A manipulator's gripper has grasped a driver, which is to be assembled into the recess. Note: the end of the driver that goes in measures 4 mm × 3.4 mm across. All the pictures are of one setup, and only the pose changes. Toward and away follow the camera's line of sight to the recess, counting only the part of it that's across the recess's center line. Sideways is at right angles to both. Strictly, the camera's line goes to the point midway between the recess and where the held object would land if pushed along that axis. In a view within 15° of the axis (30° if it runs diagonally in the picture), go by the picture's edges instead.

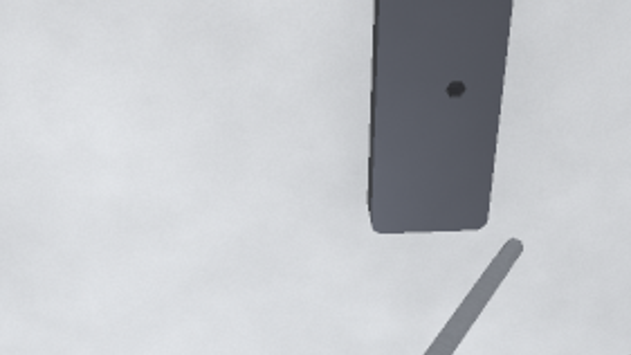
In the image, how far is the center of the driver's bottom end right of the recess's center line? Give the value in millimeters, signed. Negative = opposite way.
1.3

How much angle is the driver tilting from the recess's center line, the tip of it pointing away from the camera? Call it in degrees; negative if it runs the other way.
22

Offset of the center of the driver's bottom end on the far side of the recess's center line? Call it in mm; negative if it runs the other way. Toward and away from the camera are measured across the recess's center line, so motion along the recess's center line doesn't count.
-3.3
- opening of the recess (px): [455, 89]
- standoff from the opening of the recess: 70.1 mm

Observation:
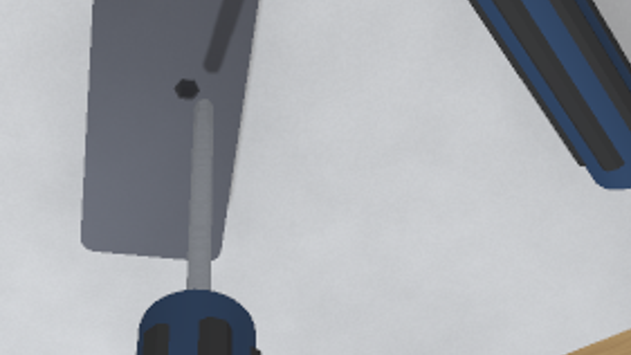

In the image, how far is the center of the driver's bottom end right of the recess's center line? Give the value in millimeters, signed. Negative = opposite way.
3.7

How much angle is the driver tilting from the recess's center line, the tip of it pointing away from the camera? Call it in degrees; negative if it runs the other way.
0

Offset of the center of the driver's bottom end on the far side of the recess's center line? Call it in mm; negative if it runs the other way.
-0.3
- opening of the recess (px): [187, 89]
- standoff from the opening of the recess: 6.7 mm

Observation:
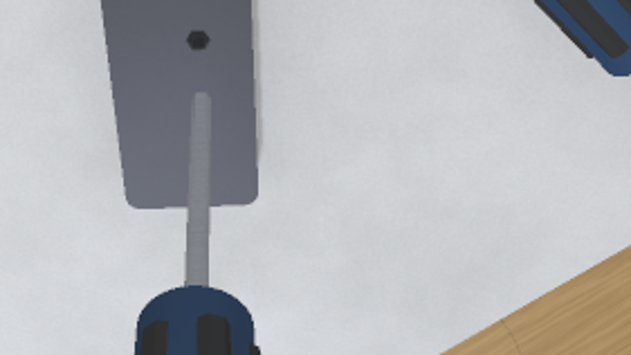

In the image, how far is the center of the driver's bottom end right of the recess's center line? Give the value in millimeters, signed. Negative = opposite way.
1.1

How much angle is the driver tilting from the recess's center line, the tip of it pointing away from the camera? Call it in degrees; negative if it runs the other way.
0

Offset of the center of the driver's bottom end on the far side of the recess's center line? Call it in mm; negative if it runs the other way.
-0.2
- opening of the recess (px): [198, 40]
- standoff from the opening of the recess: 25.5 mm

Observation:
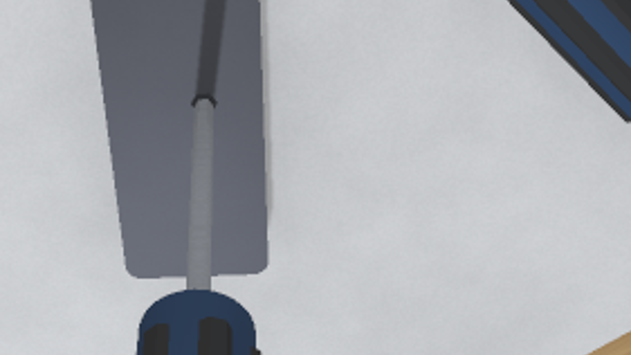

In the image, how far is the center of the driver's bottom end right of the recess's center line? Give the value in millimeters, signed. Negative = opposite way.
0.0

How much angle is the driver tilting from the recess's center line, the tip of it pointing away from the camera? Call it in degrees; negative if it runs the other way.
0

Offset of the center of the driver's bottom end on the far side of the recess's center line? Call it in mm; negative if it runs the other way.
0.0
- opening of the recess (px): [204, 103]
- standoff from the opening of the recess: 1.0 mm

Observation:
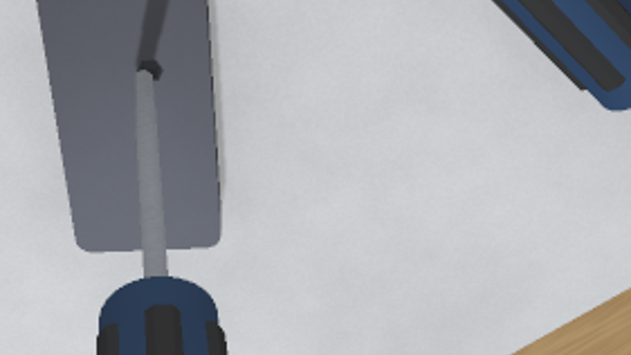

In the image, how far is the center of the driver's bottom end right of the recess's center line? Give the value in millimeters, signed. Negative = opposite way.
-1.2

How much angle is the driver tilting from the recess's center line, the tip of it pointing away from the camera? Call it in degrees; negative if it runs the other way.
-2

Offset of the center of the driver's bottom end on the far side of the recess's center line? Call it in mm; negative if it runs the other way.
0.5
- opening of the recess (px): [149, 70]
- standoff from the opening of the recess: 2.0 mm

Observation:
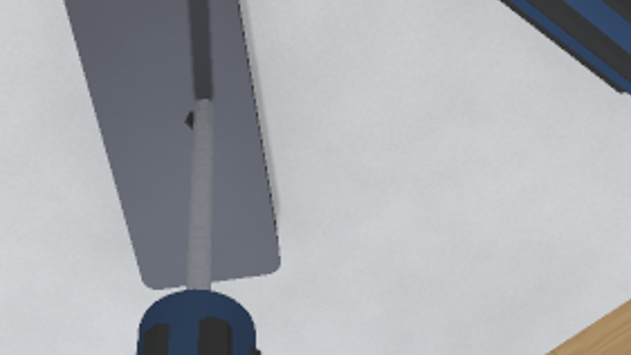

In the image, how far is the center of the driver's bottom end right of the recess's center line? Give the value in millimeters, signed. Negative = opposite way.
1.4

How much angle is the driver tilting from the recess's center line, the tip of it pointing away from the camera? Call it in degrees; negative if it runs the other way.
3

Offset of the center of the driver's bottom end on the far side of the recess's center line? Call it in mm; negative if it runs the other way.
-4.4
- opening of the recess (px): [197, 120]
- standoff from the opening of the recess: 1.3 mm

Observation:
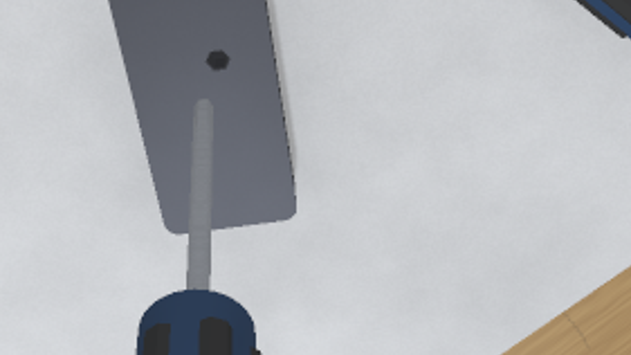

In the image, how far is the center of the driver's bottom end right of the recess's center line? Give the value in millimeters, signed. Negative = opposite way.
-2.8

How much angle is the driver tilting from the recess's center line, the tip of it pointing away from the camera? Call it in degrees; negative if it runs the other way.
0

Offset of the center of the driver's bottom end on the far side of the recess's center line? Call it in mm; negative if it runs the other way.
-0.3
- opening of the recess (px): [218, 60]
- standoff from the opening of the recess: 20.1 mm

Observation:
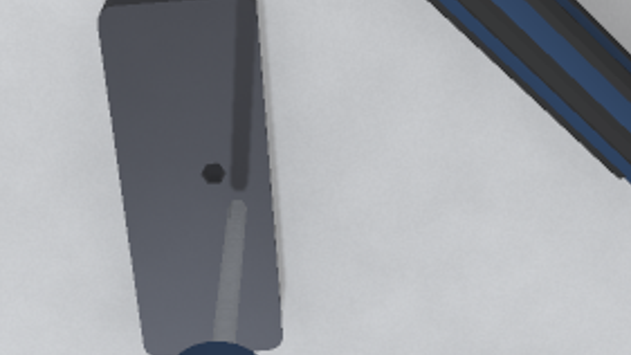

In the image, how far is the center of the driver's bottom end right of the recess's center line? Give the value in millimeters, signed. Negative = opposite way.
5.6

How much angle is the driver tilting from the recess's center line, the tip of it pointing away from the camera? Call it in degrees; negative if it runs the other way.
0

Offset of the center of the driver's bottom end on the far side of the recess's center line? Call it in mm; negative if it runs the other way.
5.8
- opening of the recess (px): [213, 173]
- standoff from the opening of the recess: 4.1 mm
